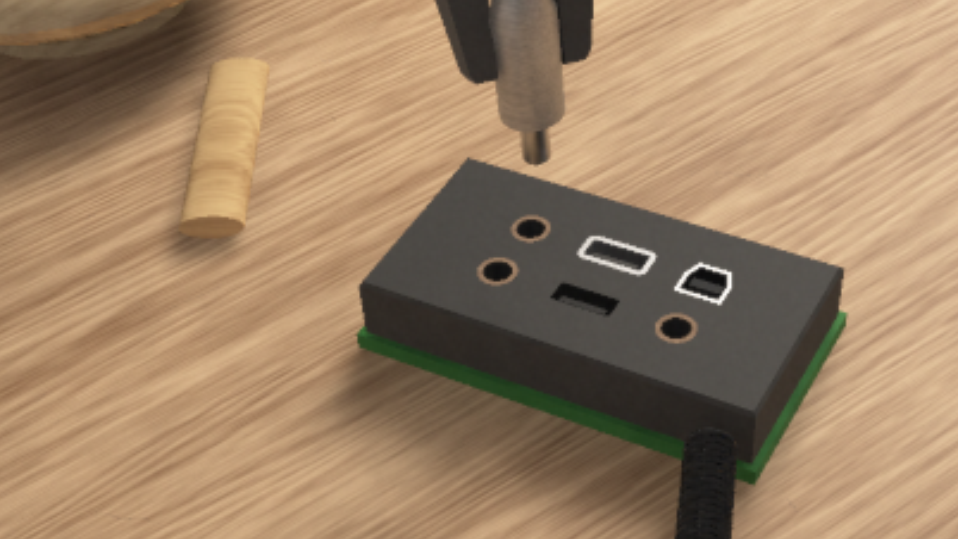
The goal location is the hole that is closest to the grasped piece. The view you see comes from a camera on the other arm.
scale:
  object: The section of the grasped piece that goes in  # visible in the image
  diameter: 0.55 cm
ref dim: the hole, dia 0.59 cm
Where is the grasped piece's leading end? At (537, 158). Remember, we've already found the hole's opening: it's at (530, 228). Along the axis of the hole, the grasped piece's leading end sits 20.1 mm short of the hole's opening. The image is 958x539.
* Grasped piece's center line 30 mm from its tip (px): (522, 21)
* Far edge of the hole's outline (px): (530, 219)
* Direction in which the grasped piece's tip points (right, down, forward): [0.10, 0.63, 0.77]
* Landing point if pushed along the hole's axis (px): (541, 241)
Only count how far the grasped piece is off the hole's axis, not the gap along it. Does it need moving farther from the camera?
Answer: Yes.
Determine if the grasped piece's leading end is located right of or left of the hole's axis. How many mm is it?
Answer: Right, 2.0 mm
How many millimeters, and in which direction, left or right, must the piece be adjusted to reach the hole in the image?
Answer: 2.0 mm, left
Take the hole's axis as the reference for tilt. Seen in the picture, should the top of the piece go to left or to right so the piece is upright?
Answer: right
